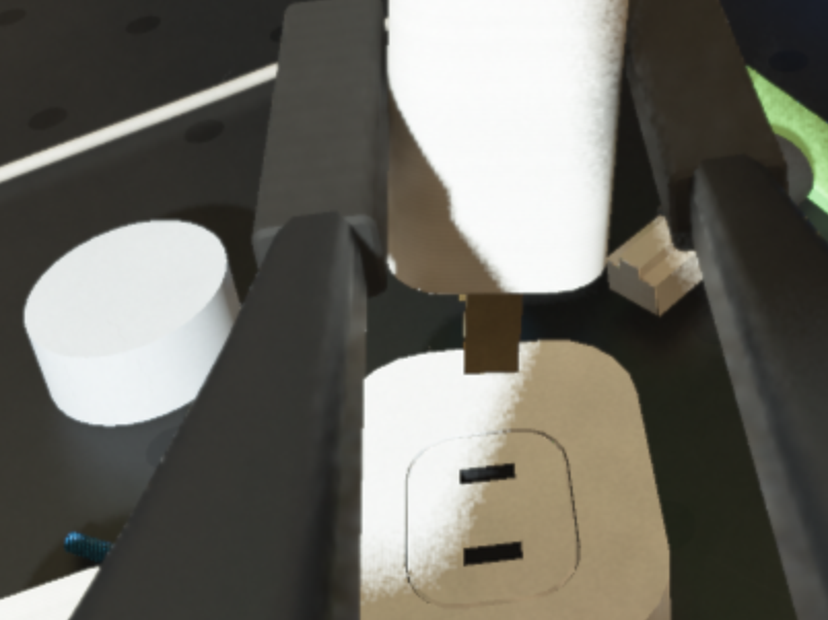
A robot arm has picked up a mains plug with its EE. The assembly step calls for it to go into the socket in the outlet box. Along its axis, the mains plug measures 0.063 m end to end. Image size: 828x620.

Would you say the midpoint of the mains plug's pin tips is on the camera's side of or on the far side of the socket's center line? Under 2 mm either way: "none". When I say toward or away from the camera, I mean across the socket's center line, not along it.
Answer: none

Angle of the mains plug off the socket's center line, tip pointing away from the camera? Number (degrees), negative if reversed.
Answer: -1

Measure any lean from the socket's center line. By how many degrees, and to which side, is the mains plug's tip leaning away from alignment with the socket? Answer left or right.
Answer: 6 degrees, left

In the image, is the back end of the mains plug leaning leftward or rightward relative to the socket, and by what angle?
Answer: Rightward, 6°
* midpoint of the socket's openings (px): [490, 512]
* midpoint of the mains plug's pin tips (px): [487, 333]
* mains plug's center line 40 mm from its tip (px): [500, 42]
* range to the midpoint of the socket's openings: 19.9 cm
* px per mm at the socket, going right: 7.7
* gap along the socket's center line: 31 mm
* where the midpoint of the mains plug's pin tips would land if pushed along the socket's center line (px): [504, 520]
